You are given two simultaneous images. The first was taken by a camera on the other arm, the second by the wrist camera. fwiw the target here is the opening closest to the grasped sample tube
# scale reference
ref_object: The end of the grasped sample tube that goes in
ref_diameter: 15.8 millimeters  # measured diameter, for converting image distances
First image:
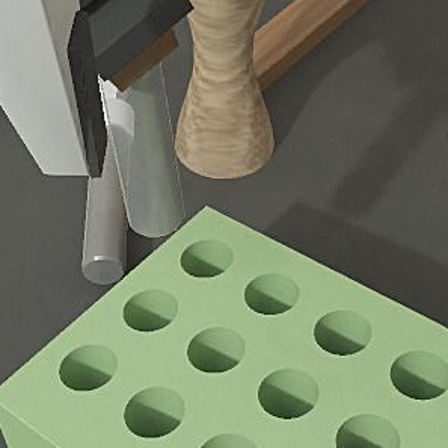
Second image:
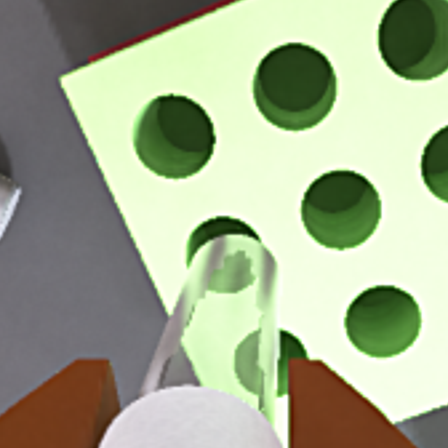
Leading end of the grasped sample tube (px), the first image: (157, 219)
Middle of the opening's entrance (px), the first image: (150, 310)
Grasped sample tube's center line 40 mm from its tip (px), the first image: (136, 104)
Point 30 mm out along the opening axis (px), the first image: (135, 239)
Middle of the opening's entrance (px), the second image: (224, 255)
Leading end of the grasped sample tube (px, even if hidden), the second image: (235, 278)
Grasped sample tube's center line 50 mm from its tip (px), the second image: (210, 393)
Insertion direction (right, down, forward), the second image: [0.00, -0.36, 0.93]
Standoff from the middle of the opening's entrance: 38.5 mm
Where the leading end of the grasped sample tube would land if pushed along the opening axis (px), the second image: (246, 228)
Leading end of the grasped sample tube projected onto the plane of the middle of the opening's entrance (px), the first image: (174, 311)
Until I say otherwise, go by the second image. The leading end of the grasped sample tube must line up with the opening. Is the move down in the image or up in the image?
Down
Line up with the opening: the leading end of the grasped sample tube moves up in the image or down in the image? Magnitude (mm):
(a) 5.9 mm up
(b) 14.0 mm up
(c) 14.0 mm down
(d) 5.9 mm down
d
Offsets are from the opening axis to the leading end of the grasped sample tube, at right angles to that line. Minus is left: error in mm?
4.7 mm
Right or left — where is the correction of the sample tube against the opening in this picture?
Left
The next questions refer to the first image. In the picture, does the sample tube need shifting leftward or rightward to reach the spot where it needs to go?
It needs shifting leftward.
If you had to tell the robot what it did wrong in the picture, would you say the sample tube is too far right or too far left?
I'd say it's too far right.
